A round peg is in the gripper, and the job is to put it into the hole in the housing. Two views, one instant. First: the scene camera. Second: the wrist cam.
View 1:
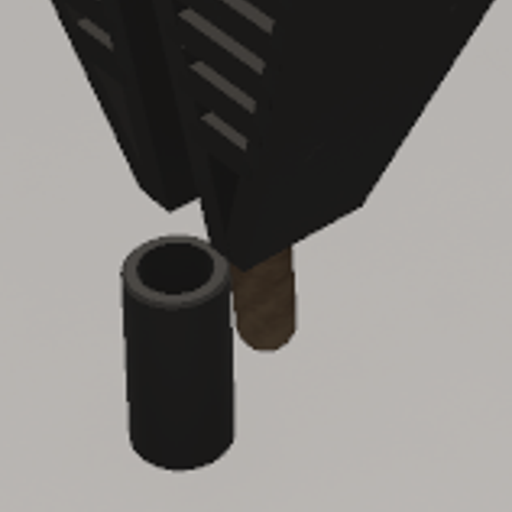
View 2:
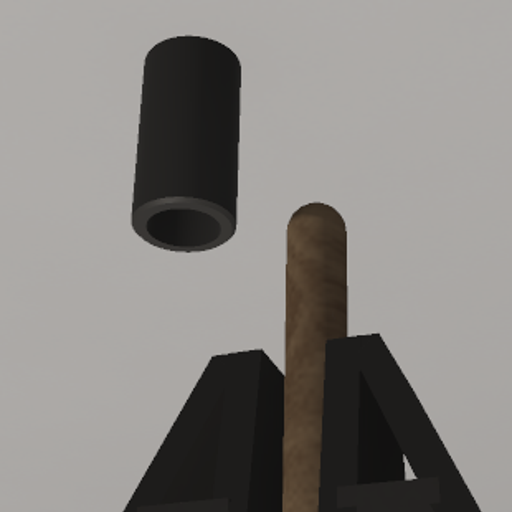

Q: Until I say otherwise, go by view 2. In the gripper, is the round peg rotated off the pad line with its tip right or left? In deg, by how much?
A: Right, 1°
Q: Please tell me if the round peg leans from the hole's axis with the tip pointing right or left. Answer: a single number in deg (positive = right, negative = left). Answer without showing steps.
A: 0
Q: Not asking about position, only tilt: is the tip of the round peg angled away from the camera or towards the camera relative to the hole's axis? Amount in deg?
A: Towards, 2°
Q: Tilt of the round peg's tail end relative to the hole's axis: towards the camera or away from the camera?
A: Away
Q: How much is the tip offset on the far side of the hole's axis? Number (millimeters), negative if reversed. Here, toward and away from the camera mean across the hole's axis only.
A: -5
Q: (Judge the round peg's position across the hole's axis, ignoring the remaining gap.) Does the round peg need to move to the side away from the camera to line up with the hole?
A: Yes
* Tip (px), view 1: (267, 343)
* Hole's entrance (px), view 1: (175, 268)
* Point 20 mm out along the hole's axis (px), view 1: (168, 97)
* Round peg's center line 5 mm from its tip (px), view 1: (264, 300)
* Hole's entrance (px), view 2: (183, 228)
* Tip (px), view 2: (316, 206)
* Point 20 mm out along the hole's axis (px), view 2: (173, 414)
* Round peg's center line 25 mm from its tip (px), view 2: (316, 455)
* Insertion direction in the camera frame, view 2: [0.00, -0.88, 0.48]
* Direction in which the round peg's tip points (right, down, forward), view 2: [0.01, -0.90, 0.44]
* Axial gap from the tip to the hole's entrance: 0 mm
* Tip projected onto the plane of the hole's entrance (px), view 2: (316, 205)
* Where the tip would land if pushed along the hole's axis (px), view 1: (267, 344)
